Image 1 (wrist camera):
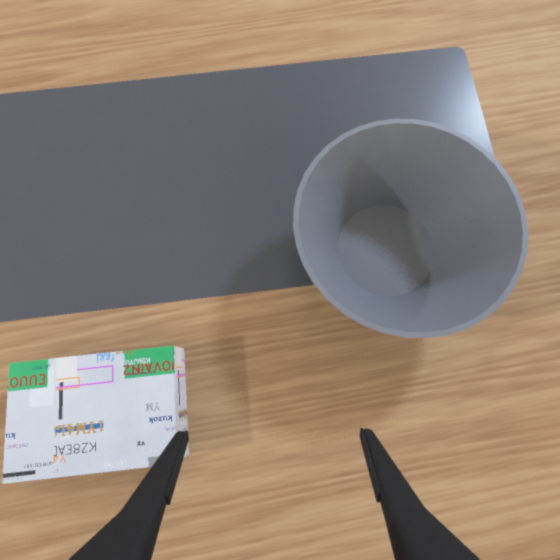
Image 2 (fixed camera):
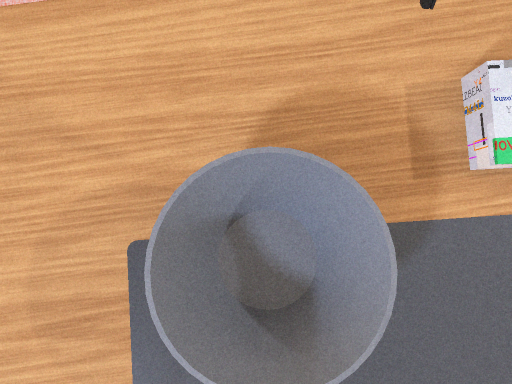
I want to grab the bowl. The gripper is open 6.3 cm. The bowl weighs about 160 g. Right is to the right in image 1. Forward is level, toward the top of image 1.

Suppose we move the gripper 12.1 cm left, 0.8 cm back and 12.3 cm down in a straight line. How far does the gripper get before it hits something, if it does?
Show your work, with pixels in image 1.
Path of the gripper's tip: (274, 433) to (98, 418)
Height above the table: 14.1 cm to 1.8 cm
After 15.3 cm, a finger hits the box at (159, 421).
Answer: About 15.3 cm
